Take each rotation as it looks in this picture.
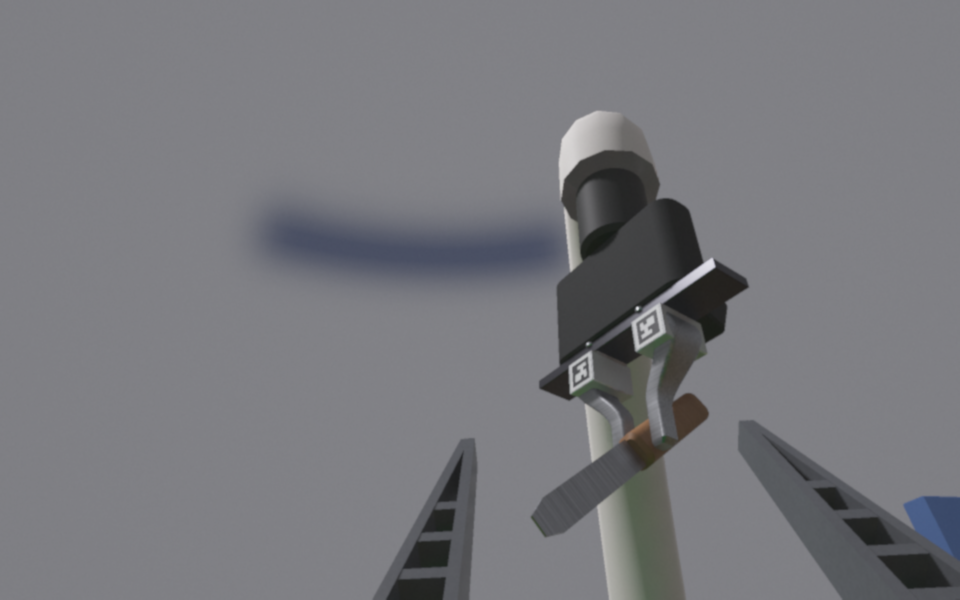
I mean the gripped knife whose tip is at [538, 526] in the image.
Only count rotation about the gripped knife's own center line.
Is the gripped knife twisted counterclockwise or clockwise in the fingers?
Counterclockwise
